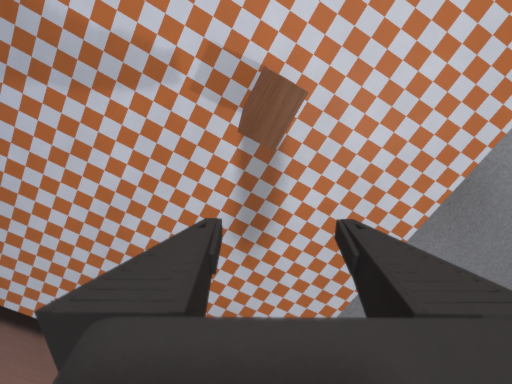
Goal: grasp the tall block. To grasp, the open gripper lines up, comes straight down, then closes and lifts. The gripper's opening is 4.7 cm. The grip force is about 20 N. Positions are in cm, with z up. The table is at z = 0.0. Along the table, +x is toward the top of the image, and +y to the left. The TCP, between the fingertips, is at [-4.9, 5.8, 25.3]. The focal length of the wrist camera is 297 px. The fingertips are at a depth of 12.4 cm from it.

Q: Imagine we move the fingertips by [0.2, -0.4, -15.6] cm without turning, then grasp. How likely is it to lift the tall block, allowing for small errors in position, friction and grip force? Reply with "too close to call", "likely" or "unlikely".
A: unlikely

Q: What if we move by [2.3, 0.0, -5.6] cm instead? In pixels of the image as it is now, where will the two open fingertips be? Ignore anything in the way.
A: [230, 139] and [315, 140]

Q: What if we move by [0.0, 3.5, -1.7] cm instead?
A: [151, 208] and [252, 209]

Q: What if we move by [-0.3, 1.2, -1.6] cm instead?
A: [200, 216] and [300, 216]

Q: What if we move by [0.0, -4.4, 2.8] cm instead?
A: [345, 271] and [486, 272]

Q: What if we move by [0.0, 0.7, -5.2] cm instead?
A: [219, 181] and [300, 181]

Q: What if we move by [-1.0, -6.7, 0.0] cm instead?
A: [379, 247] and [487, 248]

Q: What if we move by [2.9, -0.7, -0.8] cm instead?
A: [239, 155] and [356, 156]

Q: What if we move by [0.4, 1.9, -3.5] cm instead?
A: [192, 184] and [283, 185]
